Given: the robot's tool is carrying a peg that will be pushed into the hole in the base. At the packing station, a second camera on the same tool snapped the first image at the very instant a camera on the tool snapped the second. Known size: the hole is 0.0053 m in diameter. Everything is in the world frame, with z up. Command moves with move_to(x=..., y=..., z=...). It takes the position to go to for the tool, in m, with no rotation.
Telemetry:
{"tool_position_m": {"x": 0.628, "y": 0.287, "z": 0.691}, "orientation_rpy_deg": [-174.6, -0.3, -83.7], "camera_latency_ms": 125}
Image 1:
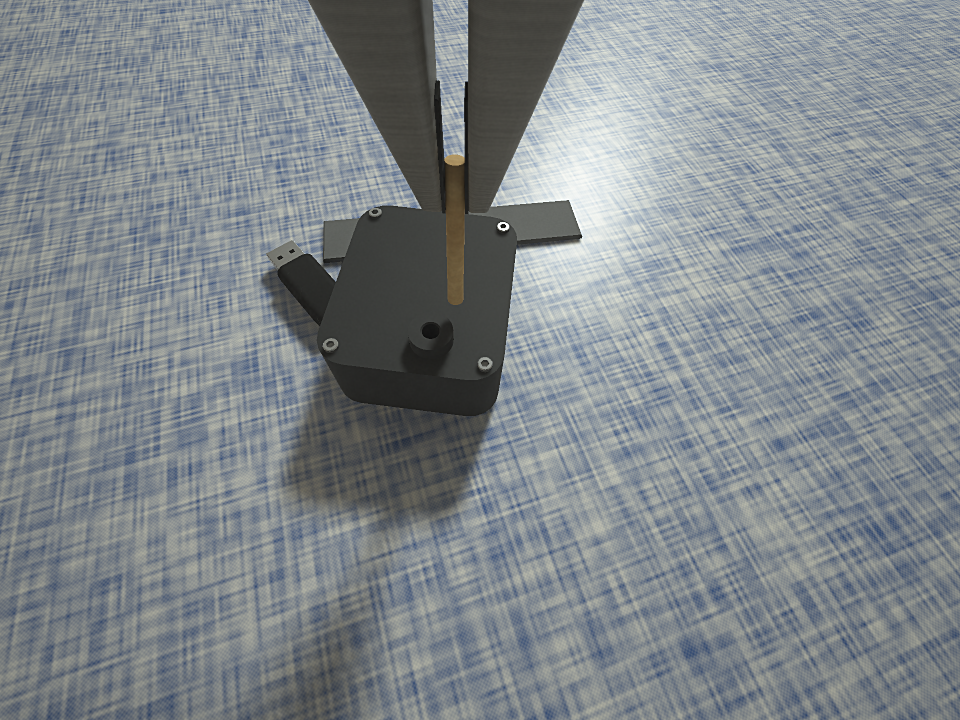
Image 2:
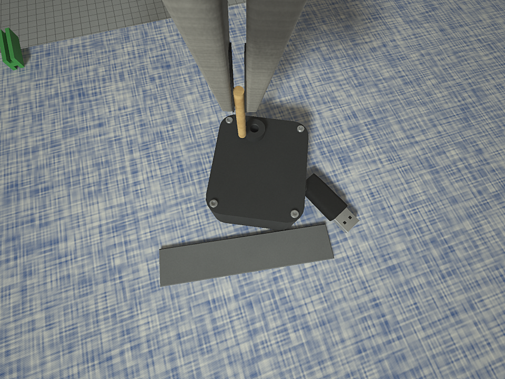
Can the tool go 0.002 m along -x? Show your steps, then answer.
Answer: Now at {"x": 0.628, "y": 0.287, "z": 0.691}
Move by {"x": -0.002, "y": 0.000, "z": 0.000}
x: 0.628 - 0.002 = 0.626
y: 0.287 + 0.000 = 0.287
z: 0.691 + 0.000 = 0.691
Answer: move_to(x=0.626, y=0.287, z=0.691)
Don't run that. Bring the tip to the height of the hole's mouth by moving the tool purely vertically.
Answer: move_to(x=0.628, y=0.287, z=0.686)
